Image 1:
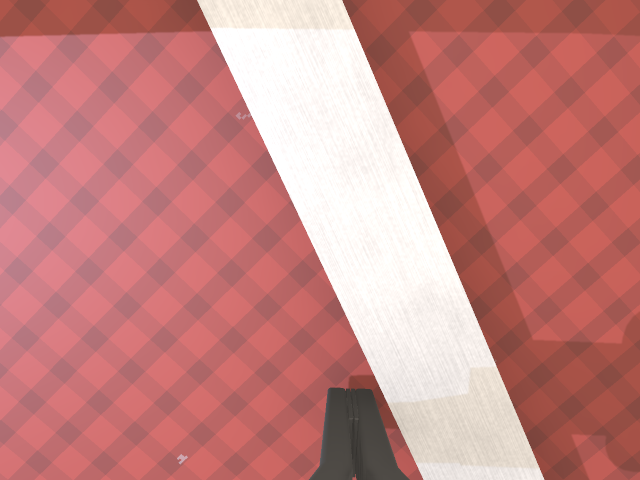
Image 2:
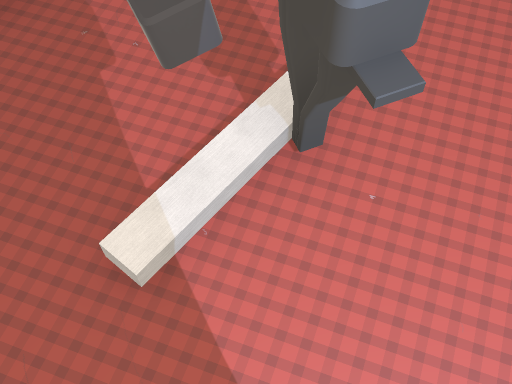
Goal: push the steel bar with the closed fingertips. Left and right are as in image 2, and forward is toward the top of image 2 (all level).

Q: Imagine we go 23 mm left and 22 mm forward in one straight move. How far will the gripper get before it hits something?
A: About 3 mm
